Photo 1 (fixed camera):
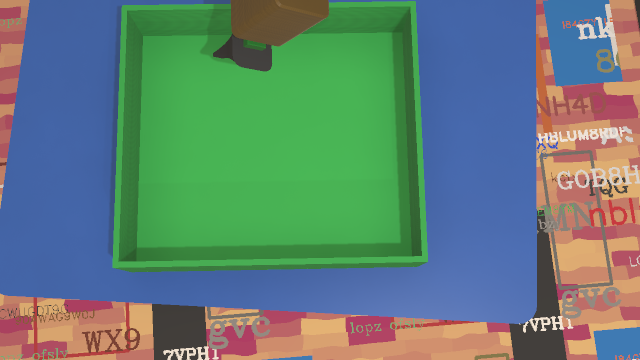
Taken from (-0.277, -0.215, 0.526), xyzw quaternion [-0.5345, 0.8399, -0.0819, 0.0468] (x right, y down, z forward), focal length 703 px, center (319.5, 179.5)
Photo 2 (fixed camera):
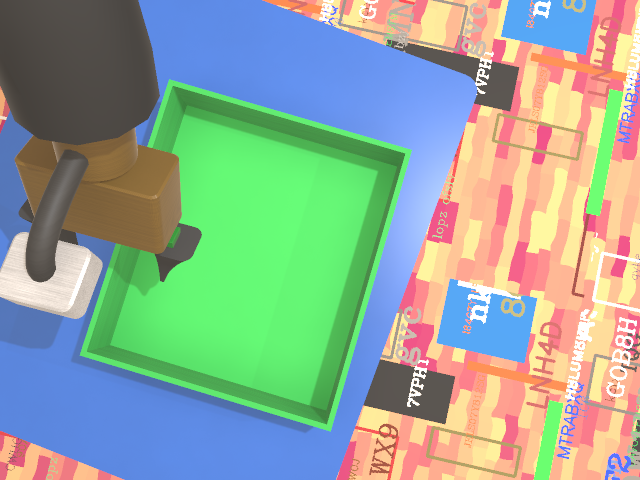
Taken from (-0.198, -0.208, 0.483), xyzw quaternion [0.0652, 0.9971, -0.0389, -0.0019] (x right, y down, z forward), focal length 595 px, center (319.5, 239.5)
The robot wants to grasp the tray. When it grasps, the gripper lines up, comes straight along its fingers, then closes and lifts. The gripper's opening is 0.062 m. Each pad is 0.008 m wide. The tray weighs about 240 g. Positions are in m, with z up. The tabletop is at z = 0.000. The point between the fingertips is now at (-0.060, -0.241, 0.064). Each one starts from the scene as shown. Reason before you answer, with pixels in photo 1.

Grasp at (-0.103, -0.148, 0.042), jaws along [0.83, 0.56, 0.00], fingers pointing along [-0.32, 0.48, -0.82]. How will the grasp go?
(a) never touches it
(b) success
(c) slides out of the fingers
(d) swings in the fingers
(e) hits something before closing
Open fingertips: (88, 106) and (161, 150)
Their height above the table: 0.042 m
Way in: clear.
The fingers overlap it by 0.013 m from their tips.
Width at the pads: 0.012 m
Once gripped, the pads press on it about 30° from head-on.
Weight: about 240 g
Center of mass: (272, 141)
That's more twist than the pads can resist.
Answer: d

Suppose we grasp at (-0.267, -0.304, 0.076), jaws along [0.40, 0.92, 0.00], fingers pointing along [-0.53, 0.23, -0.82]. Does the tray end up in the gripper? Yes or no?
Open fingertips: (384, 240) and (481, 238)
Their height above the table: 0.076 m
Way in: clear.
Between the pads: nothing. They close 0.042 m to the side of it.
Answer: No
